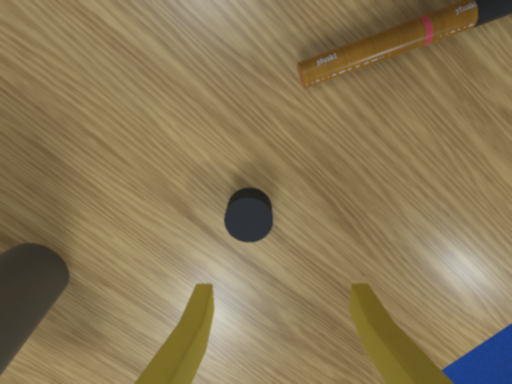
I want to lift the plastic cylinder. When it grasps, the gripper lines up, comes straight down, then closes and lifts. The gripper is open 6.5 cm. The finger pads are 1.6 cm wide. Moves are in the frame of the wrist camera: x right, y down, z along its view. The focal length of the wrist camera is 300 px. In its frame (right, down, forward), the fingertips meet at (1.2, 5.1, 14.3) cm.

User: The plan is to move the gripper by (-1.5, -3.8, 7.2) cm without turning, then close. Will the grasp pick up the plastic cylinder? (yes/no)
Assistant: yes
